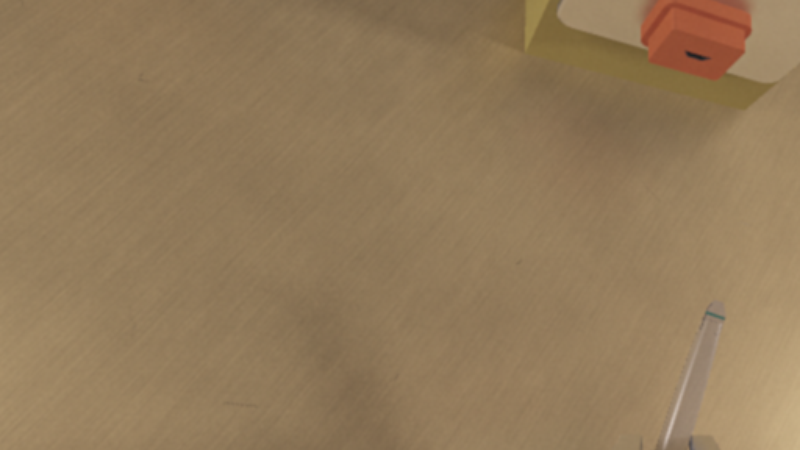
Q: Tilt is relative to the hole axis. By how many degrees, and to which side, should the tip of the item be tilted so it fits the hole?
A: 19° to the left
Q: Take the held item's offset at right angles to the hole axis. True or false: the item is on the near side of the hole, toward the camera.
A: True
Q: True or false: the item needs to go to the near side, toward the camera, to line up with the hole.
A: False
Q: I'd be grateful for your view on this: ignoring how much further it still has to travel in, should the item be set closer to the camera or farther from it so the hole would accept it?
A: farther
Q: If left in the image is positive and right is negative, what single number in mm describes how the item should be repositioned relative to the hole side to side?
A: +4 mm
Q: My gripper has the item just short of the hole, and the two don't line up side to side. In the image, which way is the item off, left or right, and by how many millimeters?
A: Right, 4 mm
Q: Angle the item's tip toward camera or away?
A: away
